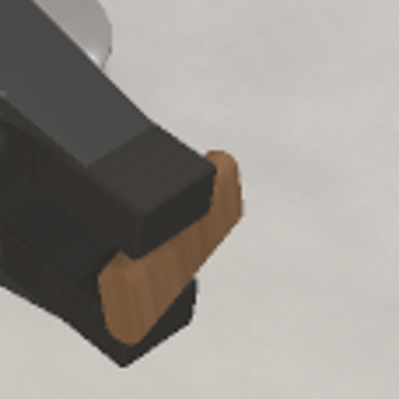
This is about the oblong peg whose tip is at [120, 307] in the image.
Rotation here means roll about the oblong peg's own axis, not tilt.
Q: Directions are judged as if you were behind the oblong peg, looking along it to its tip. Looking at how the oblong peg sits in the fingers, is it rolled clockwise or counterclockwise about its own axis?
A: Clockwise
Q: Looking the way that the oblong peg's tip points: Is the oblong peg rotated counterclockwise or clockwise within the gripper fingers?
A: Clockwise
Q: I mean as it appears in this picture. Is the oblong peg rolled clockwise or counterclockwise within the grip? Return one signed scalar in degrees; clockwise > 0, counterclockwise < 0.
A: -15.7
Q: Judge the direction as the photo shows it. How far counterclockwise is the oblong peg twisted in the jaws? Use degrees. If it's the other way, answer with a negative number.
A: 15.7
